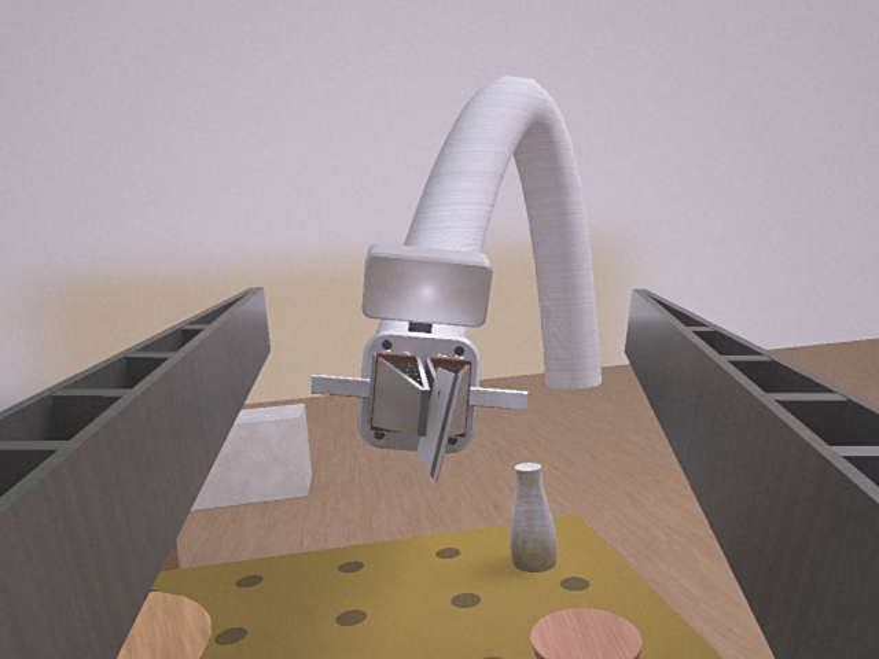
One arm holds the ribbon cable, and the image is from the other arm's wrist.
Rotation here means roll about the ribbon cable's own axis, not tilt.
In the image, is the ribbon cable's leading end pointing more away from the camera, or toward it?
Toward
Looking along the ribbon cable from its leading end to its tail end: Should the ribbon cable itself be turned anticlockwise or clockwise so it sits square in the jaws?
Anticlockwise
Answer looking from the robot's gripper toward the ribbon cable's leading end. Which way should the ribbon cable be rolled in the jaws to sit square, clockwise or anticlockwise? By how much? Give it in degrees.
9° clockwise
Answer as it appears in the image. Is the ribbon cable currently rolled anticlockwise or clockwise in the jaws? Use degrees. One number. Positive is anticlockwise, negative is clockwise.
-9
